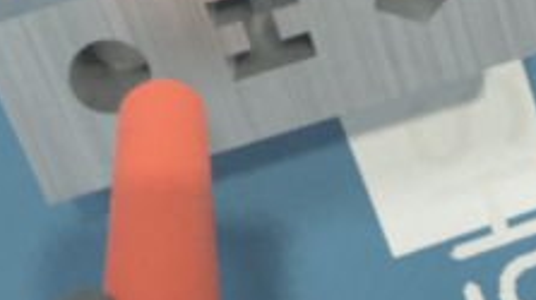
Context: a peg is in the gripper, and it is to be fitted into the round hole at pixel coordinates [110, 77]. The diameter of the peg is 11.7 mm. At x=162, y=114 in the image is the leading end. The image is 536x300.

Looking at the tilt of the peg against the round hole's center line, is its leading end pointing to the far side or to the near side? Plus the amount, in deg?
Near side, 2°
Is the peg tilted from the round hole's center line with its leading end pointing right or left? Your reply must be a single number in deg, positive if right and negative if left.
-6
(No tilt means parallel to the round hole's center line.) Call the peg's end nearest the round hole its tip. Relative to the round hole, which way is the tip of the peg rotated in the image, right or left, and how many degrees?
Left, 6 degrees
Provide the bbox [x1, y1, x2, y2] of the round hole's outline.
[68, 39, 151, 114]
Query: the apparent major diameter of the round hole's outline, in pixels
84 px
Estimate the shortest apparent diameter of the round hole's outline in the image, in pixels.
74 px
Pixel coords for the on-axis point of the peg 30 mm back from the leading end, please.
x=161, y=253
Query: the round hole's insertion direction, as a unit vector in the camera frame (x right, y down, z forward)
[-0.09, -0.30, 0.95]
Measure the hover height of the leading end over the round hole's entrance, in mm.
11 mm
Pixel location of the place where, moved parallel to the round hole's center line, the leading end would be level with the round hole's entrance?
x=170, y=80
